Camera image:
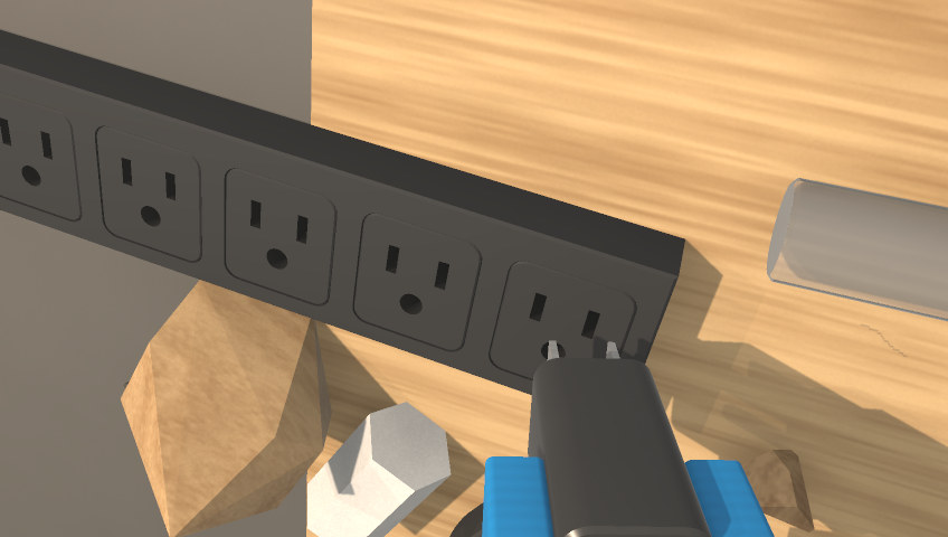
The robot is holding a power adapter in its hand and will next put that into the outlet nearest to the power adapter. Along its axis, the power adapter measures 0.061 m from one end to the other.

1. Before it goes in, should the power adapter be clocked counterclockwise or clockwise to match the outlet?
clockwise

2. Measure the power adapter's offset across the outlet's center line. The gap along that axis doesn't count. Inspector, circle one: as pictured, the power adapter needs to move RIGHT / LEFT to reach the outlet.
Left

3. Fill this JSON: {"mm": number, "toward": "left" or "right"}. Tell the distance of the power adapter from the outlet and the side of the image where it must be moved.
{"mm": 7.1, "toward": "left"}

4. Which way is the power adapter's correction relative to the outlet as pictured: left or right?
Left

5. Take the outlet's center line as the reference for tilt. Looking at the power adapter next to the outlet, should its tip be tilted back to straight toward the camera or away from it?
Its tip should be tilted back toward the camera.

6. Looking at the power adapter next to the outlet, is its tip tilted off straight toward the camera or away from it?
Its tip is tilted off away from the camera.

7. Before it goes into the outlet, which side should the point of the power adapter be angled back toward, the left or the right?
It should be angled back toward the right.

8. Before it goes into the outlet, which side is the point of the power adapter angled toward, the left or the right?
It's angled toward the left.
